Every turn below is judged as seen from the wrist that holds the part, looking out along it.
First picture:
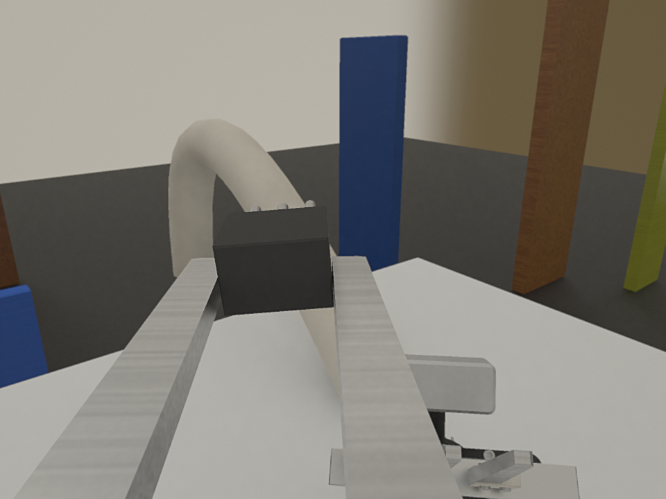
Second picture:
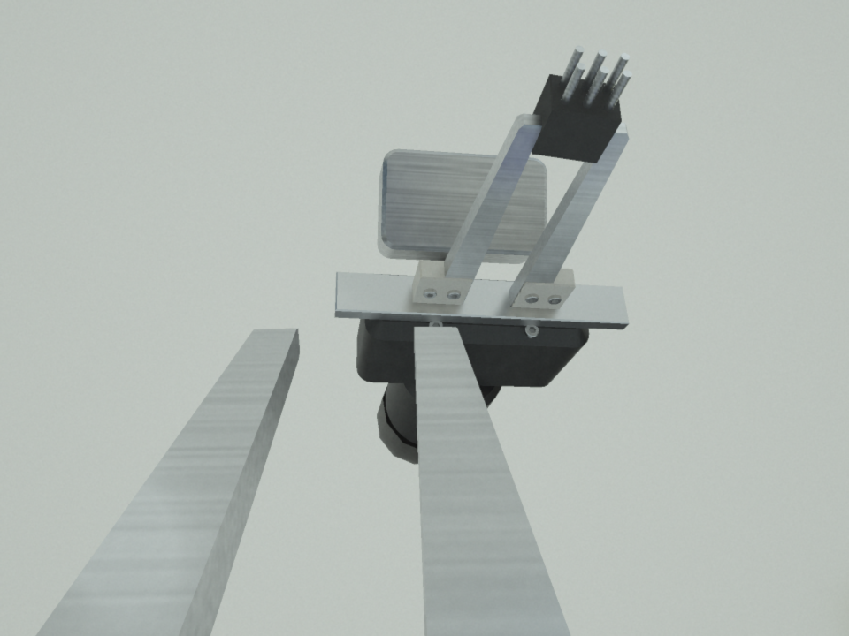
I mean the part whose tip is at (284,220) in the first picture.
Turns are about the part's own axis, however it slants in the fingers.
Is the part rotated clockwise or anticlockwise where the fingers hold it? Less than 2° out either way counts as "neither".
Anticlockwise
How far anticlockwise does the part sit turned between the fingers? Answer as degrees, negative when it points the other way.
+4.3
